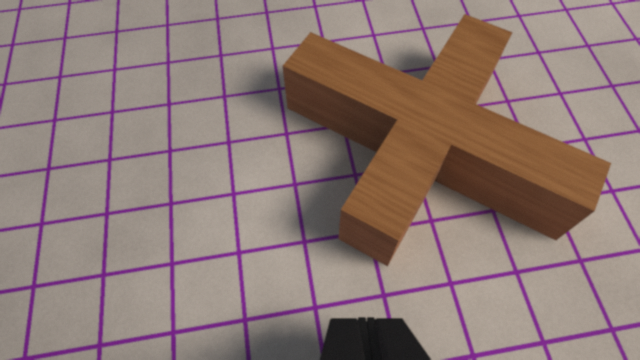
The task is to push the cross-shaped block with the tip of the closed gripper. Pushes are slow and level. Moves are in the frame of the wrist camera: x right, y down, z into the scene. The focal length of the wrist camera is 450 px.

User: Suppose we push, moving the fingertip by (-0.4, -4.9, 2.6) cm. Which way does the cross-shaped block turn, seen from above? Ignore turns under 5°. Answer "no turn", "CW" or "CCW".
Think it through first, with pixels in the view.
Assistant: The push goes from (365, 343) to (342, 145).
In the view, it goes mostly up.
The center of mass is at (428, 132). Projected to the push's height, it's at (431, 123).
The push's line passes left of the center of mass.
Pushing up, left of the center of mass, turns it clockwise.
Answer: CW

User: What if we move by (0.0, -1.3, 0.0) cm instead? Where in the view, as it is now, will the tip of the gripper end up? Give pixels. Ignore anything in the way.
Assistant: (365, 291)
